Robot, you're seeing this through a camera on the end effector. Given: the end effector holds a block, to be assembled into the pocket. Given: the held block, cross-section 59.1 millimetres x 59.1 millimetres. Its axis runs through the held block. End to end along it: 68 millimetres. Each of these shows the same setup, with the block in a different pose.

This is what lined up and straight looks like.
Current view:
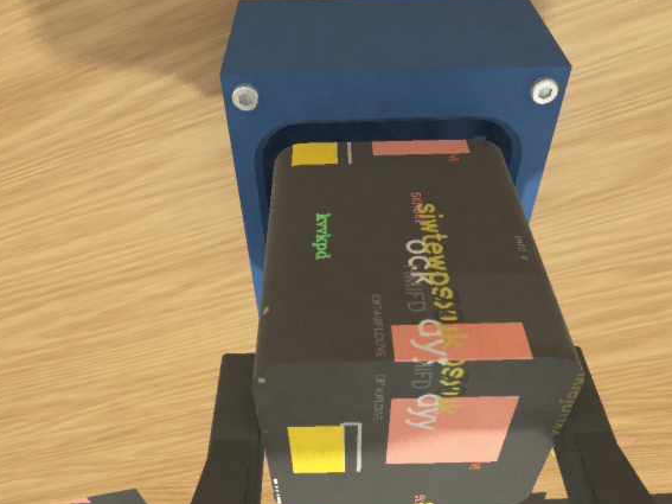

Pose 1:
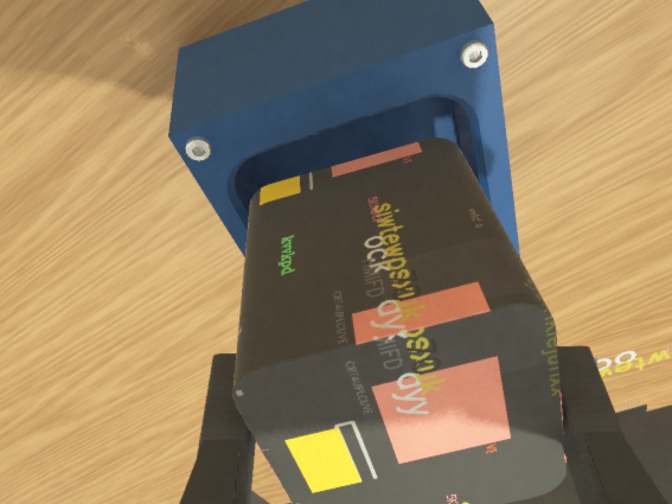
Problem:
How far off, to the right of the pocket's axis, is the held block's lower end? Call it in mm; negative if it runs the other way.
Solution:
-1.4
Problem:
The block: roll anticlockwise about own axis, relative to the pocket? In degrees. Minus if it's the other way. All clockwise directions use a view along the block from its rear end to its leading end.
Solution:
-3
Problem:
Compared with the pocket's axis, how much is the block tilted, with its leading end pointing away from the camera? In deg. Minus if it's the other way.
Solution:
+11
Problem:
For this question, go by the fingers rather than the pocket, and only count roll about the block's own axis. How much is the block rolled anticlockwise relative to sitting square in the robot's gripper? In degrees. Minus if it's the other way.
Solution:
+15
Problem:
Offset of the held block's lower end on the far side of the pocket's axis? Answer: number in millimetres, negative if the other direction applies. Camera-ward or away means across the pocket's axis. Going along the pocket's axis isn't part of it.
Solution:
+4.6
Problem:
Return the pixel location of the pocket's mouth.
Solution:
(371, 219)
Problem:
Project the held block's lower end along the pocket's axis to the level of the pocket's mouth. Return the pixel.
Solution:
(369, 231)

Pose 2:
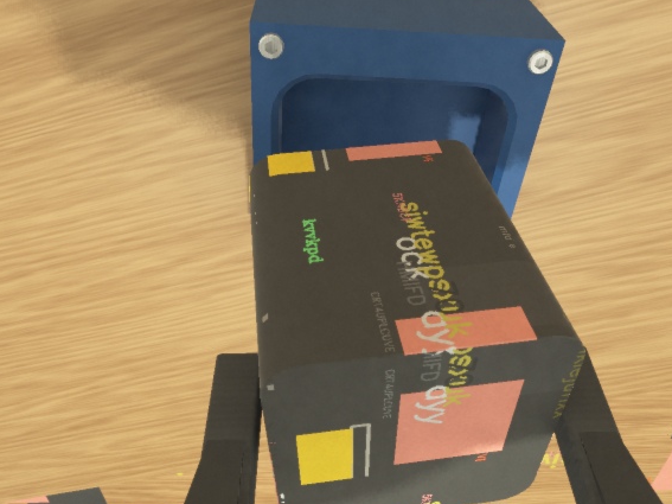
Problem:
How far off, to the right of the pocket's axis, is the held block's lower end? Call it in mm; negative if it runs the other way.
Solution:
-8.8
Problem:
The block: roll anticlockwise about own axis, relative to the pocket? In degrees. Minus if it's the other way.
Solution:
+5
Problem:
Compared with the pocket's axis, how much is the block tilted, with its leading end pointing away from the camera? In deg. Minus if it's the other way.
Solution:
-3
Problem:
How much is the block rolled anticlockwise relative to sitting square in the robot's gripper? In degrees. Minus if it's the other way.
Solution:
0
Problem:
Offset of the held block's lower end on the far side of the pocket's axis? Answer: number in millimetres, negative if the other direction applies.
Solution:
+2.9
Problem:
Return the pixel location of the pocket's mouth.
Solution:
(385, 188)
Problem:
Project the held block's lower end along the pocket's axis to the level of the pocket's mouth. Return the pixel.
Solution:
(358, 200)

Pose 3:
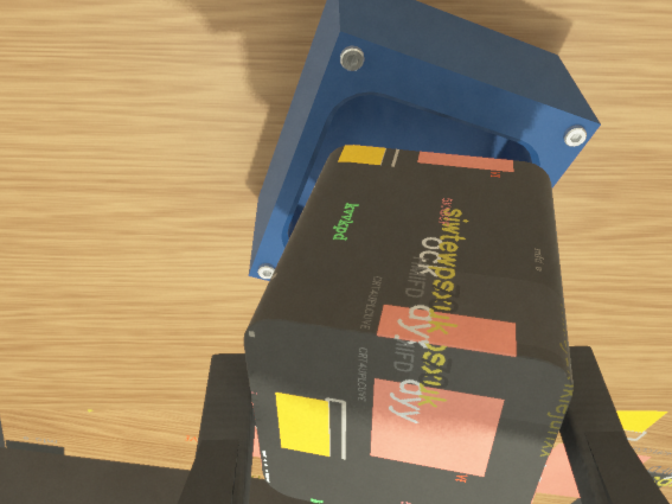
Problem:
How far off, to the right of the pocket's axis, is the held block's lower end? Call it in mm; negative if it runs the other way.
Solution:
+4.8
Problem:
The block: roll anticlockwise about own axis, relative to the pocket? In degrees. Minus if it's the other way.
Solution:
+21
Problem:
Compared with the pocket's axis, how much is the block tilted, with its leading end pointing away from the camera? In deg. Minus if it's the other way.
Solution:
+8
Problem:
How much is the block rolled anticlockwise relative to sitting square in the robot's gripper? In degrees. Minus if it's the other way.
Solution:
-1
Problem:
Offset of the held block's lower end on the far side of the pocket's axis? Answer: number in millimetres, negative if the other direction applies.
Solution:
-6.2
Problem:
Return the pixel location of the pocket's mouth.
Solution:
(404, 207)
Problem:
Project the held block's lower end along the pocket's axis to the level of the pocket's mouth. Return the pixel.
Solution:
(416, 189)

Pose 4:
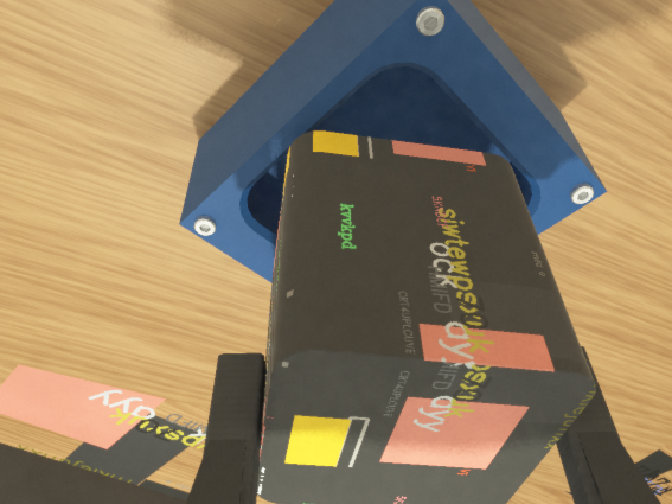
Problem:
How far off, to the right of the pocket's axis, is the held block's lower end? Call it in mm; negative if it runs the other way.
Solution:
-3.0
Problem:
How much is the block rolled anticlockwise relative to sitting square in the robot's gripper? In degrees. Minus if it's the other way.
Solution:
-10
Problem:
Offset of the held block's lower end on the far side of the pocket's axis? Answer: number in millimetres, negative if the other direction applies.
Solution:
+1.7
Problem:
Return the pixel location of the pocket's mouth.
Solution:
(390, 206)
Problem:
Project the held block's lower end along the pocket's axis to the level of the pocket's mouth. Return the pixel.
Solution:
(381, 212)

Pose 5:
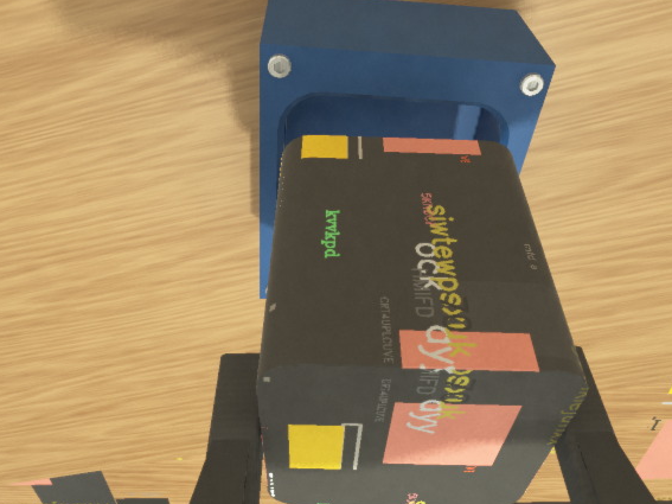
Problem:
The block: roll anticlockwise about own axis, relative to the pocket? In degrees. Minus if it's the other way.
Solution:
+3
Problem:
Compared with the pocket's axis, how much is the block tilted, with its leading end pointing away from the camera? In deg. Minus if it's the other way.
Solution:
-5
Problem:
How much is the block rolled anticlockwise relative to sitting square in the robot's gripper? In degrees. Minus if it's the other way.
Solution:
-3
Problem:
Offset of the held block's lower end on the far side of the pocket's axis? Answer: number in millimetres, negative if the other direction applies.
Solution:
-8.4
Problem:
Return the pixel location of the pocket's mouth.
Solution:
(384, 198)
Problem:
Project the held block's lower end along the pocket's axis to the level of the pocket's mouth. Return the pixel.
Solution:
(381, 176)

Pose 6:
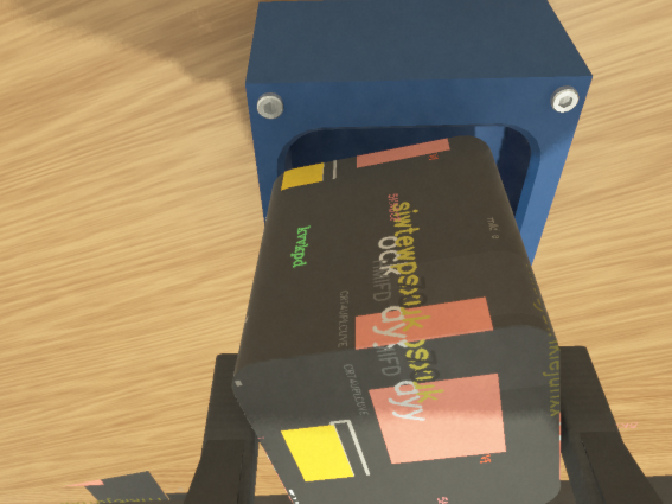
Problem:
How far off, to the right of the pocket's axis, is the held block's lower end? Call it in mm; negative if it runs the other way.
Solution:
-3.1
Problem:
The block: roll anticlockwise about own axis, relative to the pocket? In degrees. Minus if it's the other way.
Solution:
+13
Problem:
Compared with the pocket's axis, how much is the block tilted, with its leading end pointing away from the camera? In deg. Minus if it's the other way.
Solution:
+8
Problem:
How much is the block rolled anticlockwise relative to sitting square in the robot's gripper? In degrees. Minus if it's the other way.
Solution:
+13
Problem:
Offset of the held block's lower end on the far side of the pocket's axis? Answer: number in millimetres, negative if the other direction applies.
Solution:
+0.9
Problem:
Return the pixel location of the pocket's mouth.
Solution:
(402, 228)
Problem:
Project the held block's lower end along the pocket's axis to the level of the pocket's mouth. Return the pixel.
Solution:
(392, 231)

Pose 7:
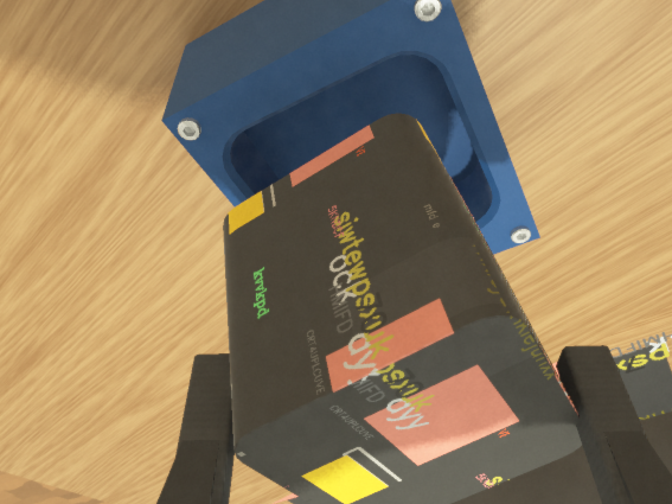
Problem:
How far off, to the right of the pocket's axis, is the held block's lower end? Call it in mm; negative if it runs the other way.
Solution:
-3.3
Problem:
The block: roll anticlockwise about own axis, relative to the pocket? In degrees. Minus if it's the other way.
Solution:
+3
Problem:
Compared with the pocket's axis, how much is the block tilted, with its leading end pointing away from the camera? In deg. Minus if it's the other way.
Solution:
+2
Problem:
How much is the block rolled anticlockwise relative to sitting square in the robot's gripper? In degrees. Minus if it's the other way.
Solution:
+30
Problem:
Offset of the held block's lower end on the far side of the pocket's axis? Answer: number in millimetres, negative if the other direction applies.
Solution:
+2.2
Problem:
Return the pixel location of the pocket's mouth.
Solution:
(366, 184)
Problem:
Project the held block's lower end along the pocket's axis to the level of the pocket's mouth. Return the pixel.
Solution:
(356, 191)
